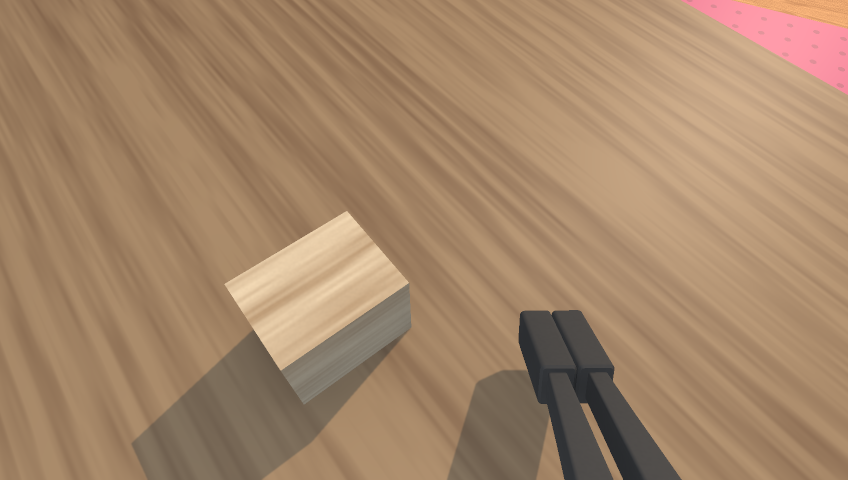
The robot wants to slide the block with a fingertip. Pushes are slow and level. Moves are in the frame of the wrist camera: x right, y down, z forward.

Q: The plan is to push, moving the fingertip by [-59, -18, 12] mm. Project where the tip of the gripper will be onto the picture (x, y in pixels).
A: [316, 250]

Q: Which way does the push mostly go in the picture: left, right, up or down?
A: left

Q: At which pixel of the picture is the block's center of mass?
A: [325, 307]

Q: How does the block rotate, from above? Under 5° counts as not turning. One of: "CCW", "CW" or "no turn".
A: CCW

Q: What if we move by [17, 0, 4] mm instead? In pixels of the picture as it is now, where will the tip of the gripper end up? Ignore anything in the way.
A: [614, 323]
